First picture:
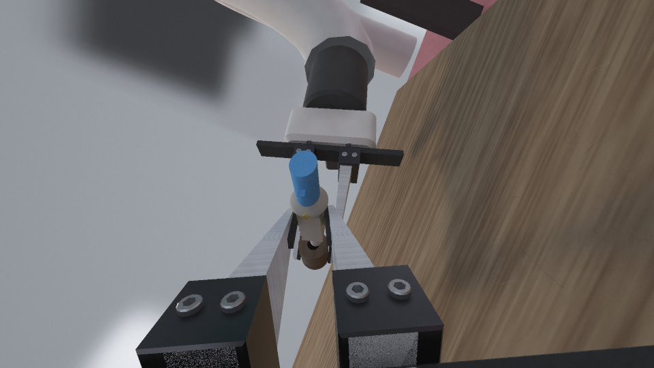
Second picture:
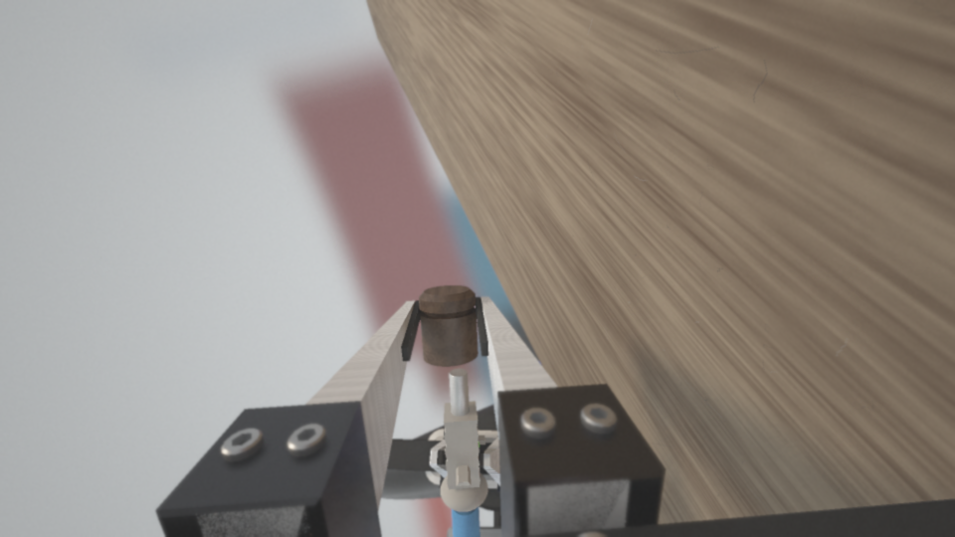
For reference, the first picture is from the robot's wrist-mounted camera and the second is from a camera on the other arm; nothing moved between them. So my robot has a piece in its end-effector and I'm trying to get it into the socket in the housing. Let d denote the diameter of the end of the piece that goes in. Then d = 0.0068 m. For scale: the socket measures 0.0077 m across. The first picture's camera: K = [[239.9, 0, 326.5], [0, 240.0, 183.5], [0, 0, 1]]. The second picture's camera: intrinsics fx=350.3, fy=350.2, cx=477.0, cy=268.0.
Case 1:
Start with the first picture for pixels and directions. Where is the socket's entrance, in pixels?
(313, 244)
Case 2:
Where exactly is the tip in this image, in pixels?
(315, 241)
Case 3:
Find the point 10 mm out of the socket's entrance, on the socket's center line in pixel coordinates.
(312, 237)
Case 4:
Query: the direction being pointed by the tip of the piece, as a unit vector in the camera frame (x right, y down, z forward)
[0.03, 0.60, 0.80]
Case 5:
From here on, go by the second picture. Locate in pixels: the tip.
(458, 372)
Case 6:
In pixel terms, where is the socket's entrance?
(450, 355)
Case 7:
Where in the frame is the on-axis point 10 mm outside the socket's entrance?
(452, 381)
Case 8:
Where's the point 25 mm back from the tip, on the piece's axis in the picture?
(461, 434)
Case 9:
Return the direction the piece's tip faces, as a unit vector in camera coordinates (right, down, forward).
[-0.04, -0.99, -0.15]
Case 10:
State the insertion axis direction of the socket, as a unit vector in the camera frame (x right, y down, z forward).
[-0.05, -0.99, -0.15]
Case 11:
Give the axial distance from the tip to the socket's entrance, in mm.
7.3
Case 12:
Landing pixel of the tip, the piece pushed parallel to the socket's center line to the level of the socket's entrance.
(457, 353)
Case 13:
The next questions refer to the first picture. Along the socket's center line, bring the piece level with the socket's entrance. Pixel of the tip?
(316, 245)
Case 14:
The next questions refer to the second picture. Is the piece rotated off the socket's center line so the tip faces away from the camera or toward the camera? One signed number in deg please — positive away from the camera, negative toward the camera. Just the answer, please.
-0.1
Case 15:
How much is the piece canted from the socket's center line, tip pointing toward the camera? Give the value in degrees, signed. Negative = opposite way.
0.1
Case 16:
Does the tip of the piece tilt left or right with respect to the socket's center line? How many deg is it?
0.5 degrees right
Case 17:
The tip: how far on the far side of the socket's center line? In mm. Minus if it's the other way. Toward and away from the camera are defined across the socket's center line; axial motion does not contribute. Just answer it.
0.8
